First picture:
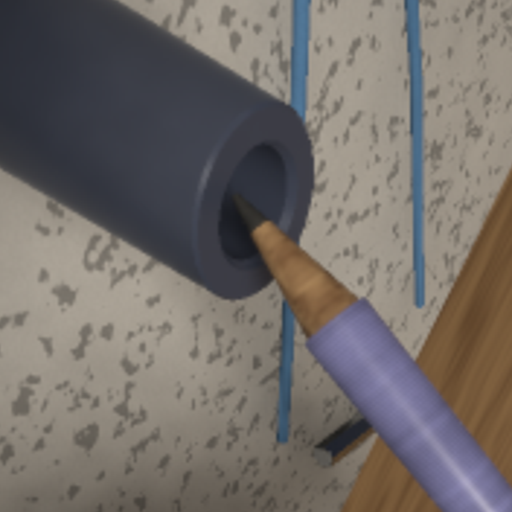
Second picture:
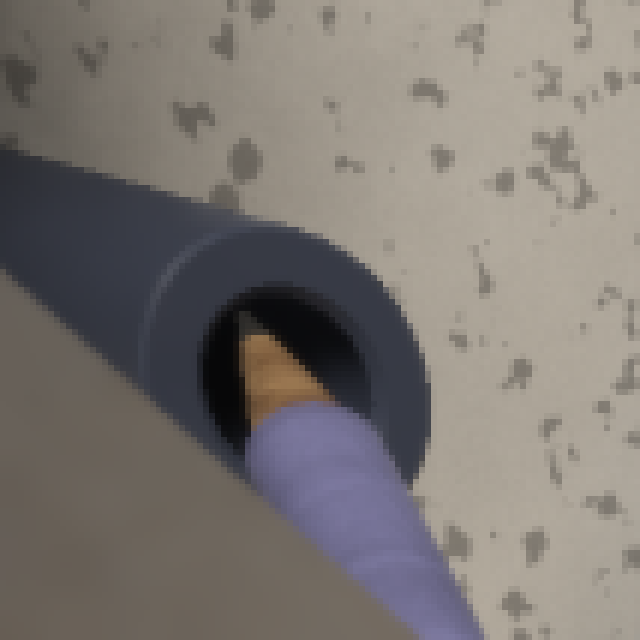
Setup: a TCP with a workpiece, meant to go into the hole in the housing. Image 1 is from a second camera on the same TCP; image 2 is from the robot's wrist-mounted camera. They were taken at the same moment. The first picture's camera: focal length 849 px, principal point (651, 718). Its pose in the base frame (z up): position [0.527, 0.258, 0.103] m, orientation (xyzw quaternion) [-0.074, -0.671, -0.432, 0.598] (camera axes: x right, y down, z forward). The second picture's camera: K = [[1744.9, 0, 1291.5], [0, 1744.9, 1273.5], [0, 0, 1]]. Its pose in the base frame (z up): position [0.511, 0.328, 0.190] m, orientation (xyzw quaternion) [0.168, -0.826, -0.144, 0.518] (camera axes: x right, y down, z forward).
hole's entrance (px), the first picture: (259, 208)
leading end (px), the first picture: (234, 195)
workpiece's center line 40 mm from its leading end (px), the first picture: (469, 490)
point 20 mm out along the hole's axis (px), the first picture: (411, 299)
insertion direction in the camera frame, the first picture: [-0.87, -0.49, -0.09]
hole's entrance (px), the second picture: (297, 392)
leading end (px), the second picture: (243, 317)
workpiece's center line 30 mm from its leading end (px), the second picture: (391, 604)
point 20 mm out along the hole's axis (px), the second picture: (453, 447)
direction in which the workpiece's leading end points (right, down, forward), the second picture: [-0.51, -0.82, 0.27]
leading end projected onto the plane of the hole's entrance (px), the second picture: (241, 316)
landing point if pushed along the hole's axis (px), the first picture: (231, 193)
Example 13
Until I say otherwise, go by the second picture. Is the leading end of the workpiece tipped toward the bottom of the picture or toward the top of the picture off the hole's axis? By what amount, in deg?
up, 30.3 degrees
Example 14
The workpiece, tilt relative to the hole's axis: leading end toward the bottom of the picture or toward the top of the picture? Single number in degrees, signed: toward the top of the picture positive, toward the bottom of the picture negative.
30.3
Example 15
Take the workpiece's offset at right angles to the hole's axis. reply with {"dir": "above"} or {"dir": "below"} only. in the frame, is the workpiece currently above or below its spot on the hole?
{"dir": "above"}
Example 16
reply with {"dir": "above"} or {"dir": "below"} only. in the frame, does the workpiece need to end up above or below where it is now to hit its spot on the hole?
{"dir": "below"}
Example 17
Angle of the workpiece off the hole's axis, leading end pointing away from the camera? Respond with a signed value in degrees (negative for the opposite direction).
4.6
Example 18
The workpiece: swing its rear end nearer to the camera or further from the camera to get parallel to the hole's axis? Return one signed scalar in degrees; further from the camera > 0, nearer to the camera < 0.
4.6
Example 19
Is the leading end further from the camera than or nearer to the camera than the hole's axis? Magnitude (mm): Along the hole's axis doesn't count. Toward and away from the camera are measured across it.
nearer, 4.8 mm
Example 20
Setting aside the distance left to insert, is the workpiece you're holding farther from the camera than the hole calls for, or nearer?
Nearer
